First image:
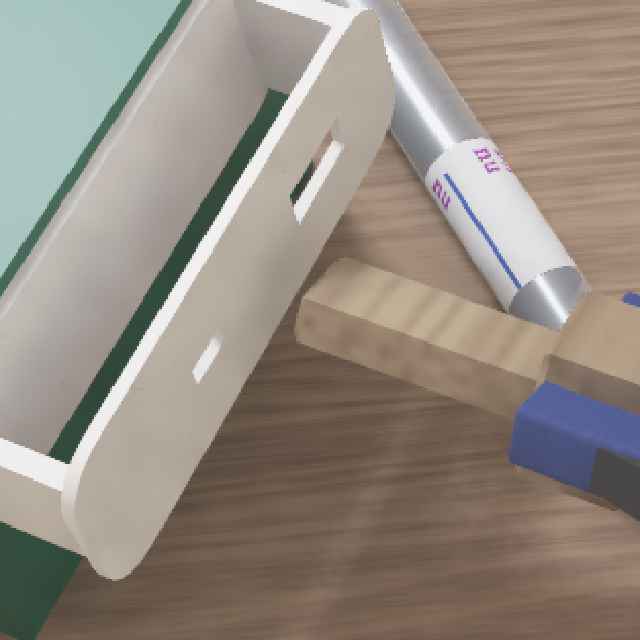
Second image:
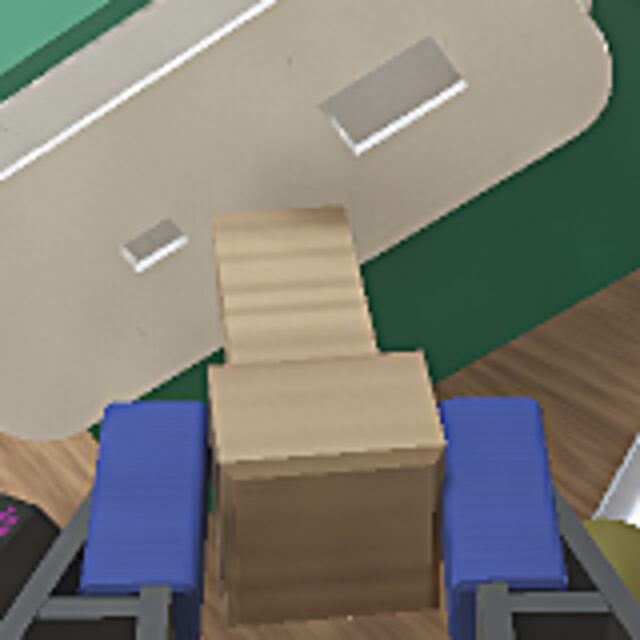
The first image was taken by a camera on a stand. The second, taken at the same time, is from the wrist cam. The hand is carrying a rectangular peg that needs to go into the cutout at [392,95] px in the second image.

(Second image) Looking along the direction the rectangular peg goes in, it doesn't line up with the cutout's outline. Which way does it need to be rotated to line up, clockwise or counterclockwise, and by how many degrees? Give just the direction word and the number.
counterclockwise 35
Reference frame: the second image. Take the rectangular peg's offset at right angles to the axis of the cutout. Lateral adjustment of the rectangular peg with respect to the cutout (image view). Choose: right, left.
Right
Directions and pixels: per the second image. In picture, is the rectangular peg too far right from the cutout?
No
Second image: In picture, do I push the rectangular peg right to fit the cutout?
Yes
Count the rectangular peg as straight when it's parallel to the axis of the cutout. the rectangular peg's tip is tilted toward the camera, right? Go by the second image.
yes
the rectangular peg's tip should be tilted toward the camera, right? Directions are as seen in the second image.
no
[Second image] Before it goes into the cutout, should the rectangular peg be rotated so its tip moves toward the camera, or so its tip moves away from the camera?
It should be rotated so its tip moves away from the camera.
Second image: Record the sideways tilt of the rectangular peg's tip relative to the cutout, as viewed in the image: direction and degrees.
Left, 6°
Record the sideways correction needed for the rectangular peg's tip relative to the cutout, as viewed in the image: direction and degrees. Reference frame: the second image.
Right, 6°
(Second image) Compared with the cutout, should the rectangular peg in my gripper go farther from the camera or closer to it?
It should go closer to the camera.
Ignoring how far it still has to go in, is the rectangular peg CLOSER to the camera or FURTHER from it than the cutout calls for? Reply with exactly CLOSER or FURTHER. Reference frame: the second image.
FURTHER
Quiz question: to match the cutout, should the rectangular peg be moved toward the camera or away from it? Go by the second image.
Toward it
